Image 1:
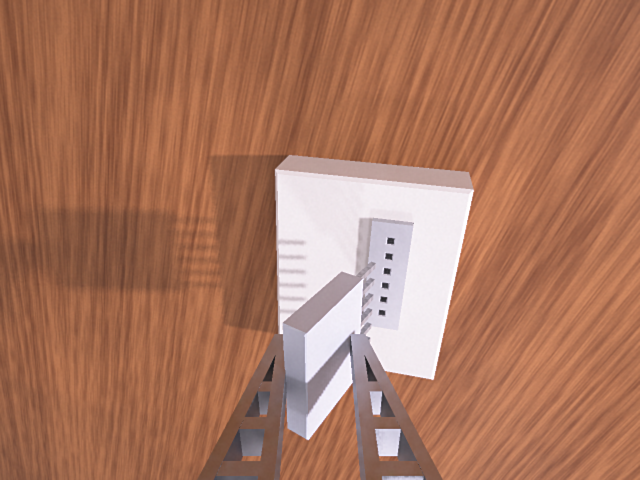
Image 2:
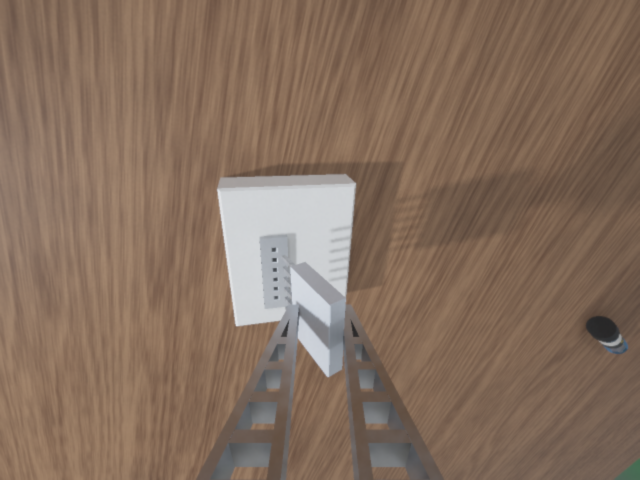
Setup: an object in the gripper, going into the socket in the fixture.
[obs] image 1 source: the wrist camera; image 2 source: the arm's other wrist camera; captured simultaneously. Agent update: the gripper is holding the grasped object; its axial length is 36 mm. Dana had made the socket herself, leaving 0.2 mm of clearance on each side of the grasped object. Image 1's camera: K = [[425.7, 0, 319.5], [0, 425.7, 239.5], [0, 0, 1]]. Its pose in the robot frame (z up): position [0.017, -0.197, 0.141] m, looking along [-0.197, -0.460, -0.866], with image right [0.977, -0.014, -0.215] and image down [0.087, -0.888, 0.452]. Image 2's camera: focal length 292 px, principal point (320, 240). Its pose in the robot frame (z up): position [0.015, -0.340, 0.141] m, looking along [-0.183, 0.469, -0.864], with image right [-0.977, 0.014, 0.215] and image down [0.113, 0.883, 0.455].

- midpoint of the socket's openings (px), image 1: (385, 279)
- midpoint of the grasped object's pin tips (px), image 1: (370, 303)
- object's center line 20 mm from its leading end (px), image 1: (333, 343)
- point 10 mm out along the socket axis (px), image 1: (383, 298)
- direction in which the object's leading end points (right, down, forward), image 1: [0.54, -0.39, 0.75]
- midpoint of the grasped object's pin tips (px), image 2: (285, 283)
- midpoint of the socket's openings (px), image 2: (275, 275)
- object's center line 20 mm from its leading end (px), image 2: (310, 311)
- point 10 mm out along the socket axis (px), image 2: (277, 288)
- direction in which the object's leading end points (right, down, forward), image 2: [-0.54, -0.39, 0.74]
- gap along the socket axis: 10.0 mm
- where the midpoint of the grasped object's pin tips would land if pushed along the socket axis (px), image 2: (282, 270)
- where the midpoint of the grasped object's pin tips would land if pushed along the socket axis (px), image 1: (374, 284)
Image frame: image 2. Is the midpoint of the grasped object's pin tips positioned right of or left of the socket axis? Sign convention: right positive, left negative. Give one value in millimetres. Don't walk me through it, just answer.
3.4
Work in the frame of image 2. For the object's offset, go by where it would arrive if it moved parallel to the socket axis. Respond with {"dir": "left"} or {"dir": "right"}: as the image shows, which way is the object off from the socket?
{"dir": "right"}
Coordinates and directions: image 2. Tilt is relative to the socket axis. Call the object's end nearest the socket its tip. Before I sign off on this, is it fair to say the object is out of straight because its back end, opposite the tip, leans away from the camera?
Yes
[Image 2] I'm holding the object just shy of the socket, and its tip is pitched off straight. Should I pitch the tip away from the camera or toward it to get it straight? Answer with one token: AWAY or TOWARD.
AWAY
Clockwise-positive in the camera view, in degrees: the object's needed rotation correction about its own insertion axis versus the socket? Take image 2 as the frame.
2°
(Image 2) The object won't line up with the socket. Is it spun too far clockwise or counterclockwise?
It's spun 2° too far counterclockwise.
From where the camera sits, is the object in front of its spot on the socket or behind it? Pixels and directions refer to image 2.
in front
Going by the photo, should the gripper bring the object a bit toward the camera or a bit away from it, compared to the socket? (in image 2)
A bit away from the camera, 2.0 mm.
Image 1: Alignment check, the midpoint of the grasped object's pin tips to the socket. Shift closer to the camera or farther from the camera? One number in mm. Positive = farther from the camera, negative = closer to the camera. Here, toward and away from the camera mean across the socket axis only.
-2.5
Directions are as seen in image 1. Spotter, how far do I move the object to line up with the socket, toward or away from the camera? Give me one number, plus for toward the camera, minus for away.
+2.5 mm
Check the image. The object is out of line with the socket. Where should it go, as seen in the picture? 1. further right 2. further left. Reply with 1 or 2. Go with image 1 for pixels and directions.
1
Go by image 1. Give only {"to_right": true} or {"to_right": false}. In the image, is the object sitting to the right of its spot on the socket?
{"to_right": false}
